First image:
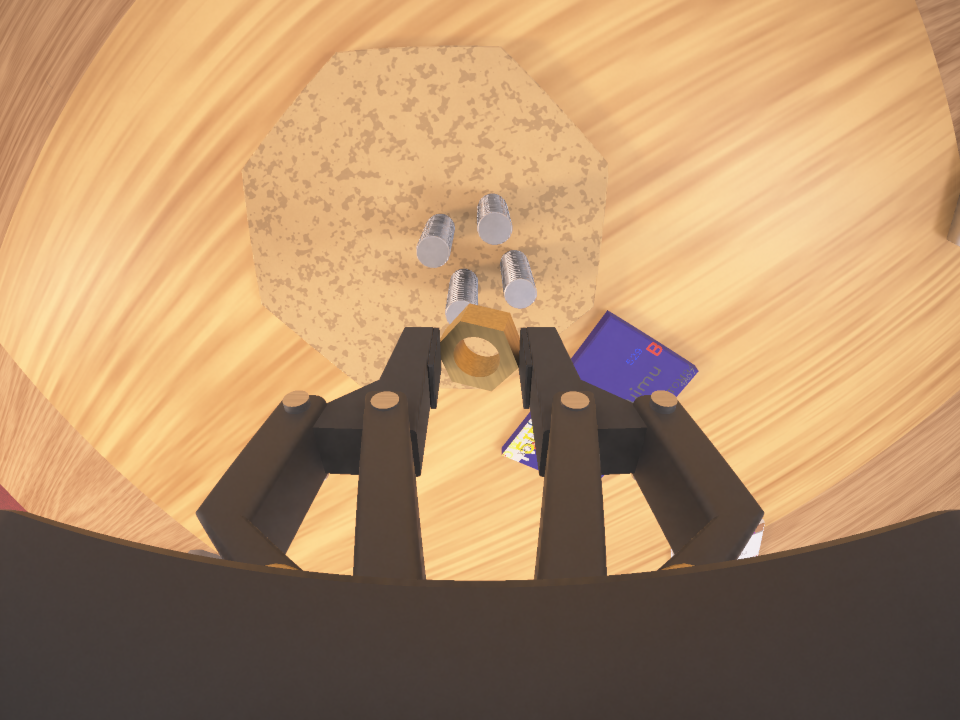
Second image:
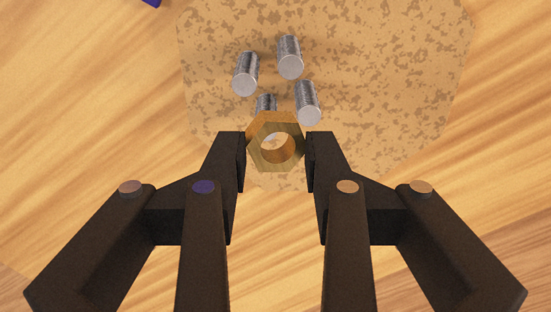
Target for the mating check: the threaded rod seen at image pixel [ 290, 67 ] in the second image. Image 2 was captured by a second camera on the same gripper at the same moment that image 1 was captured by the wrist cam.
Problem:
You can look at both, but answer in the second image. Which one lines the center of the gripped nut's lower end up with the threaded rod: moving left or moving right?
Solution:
Right
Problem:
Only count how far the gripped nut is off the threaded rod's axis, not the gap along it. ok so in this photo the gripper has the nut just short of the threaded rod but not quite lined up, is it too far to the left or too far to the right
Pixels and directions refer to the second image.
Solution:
too far to the left
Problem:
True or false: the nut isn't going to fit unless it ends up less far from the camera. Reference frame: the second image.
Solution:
True
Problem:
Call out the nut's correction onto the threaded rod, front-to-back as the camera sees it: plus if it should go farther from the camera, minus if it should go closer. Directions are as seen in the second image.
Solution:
-9.4 mm
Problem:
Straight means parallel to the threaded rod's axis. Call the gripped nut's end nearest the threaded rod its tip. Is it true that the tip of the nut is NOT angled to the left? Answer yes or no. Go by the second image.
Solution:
no
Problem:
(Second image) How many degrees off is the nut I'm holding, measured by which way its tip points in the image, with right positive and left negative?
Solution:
-12°
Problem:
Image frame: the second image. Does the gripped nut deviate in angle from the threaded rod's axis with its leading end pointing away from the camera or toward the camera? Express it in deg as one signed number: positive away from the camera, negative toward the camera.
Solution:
3
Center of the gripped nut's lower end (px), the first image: (484, 337)
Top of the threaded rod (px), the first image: (461, 315)
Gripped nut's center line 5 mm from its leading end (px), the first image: (479, 349)
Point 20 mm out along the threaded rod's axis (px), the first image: (458, 347)
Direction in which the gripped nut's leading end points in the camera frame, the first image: [0.21, -0.54, 0.81]
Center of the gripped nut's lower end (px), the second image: (272, 135)
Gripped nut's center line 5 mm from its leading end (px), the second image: (275, 142)
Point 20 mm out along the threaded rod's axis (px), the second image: (293, 89)
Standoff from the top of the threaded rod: 32.5 mm
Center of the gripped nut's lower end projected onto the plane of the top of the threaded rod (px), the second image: (272, 92)
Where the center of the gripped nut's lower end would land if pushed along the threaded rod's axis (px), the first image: (483, 285)
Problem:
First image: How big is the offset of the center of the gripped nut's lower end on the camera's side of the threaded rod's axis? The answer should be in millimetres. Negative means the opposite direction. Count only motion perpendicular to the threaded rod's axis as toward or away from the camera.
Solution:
9.9
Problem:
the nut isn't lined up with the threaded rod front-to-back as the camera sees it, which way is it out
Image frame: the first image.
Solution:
forward, toward the camera
